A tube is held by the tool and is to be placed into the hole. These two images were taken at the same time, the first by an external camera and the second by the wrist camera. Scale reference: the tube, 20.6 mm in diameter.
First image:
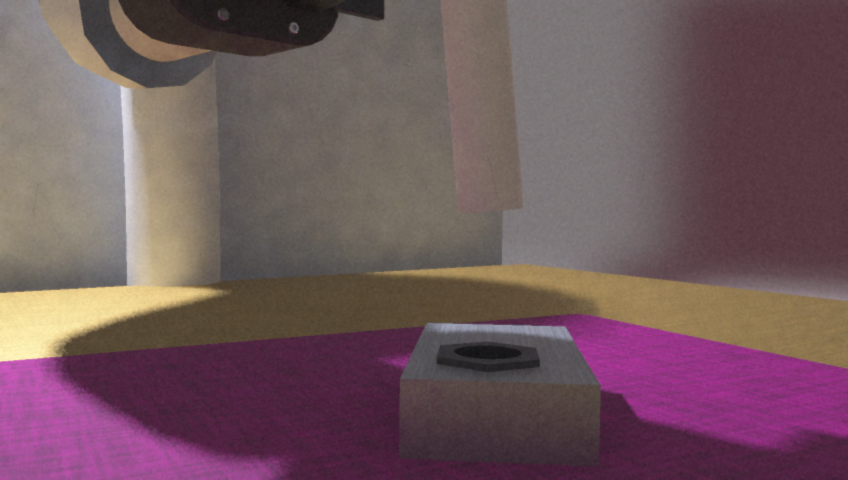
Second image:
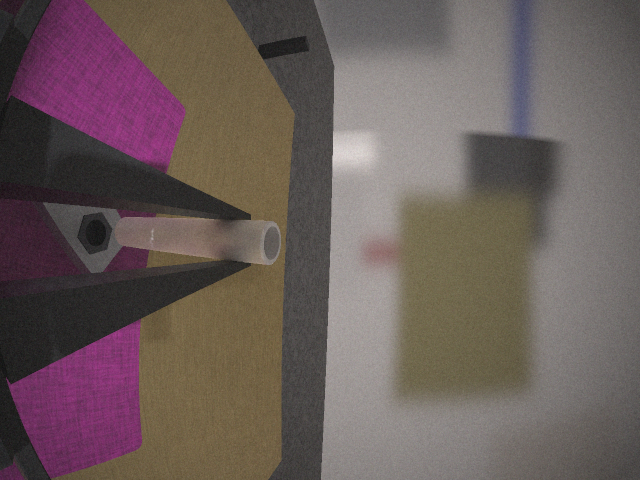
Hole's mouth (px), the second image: [96, 232]

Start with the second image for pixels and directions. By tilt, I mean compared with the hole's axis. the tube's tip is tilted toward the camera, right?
no

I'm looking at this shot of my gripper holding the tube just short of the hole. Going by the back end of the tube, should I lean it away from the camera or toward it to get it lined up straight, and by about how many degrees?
Away from the camera, 4.5°
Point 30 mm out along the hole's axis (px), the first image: [489, 257]

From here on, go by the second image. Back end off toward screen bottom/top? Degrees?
Toward screen bottom, 3.3°

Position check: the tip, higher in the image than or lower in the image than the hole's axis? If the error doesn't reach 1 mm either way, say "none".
none
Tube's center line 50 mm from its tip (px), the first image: [477, 51]
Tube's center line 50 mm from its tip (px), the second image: [169, 235]
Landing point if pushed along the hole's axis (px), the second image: [96, 232]
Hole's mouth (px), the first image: [487, 352]
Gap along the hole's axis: 44.8 mm
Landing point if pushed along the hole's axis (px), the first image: [488, 351]
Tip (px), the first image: [490, 210]
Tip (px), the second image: [126, 231]
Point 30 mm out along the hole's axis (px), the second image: [115, 232]

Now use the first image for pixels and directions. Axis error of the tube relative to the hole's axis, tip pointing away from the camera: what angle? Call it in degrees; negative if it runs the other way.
-0.2
